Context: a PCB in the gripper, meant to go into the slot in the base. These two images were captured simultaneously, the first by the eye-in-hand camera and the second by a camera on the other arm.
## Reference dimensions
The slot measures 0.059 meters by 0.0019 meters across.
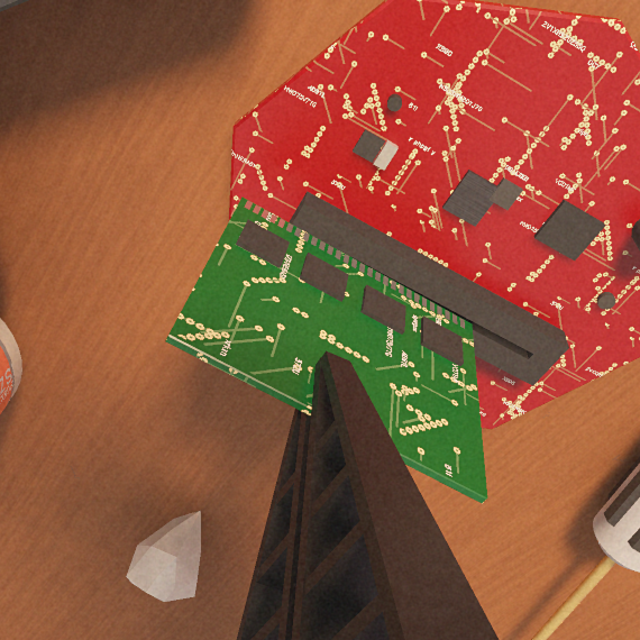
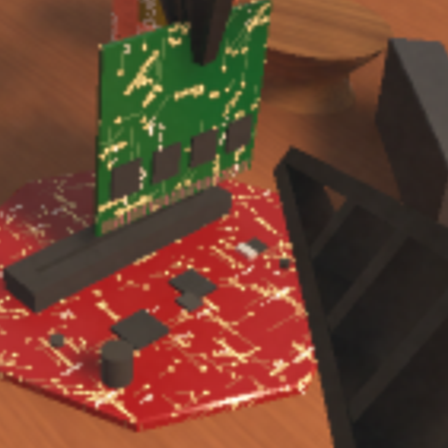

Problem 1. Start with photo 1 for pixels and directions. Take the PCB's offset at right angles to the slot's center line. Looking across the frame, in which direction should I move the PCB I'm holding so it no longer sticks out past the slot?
To the right.
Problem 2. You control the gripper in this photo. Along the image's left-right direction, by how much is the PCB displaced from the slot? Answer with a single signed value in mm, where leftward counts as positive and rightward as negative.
+15.0 mm
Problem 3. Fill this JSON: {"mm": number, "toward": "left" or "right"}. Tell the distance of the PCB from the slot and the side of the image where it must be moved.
{"mm": 15.0, "toward": "right"}
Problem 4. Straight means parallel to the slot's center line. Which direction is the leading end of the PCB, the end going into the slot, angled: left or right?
right
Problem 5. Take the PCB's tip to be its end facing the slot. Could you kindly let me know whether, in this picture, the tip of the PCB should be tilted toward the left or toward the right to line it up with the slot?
The tip should be tilted toward the left.
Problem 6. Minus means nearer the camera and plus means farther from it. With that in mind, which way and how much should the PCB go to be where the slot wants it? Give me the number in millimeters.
+10.4 mm
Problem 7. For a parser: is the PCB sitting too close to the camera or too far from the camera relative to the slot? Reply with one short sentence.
It is too close to the camera.
